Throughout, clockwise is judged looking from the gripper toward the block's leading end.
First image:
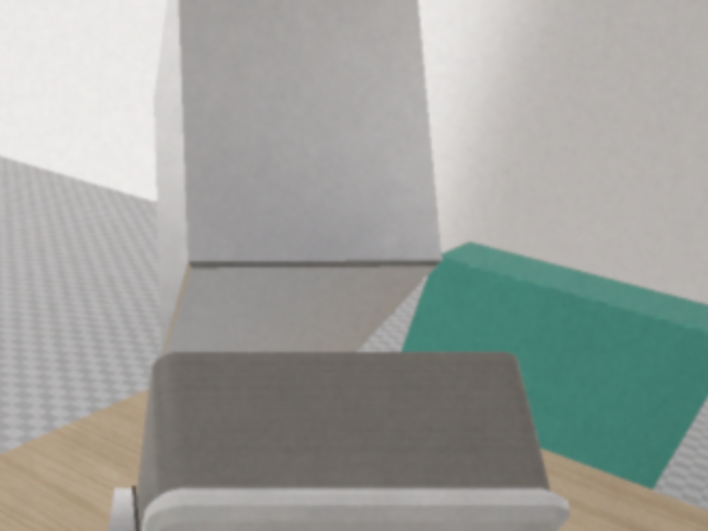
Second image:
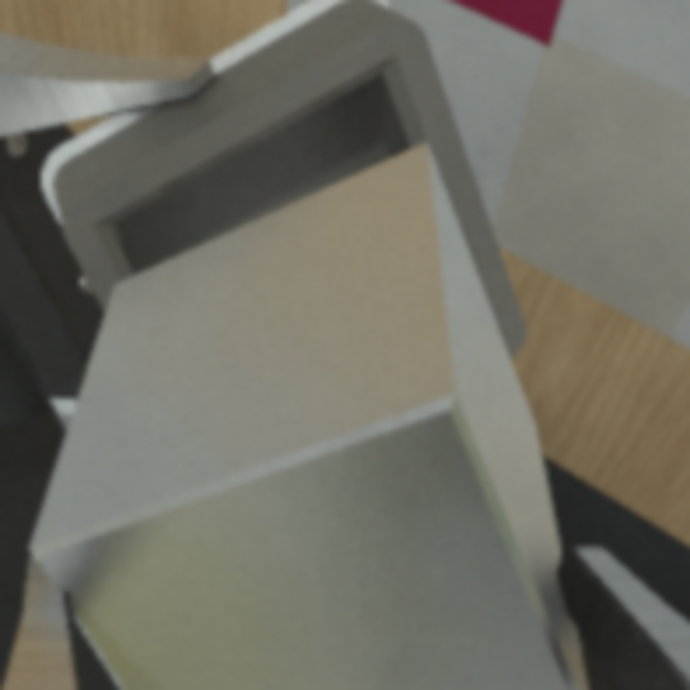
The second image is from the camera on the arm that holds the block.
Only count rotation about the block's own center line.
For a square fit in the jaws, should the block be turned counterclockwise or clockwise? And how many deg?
Clockwise, 31 degrees

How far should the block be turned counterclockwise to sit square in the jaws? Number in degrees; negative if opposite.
-31
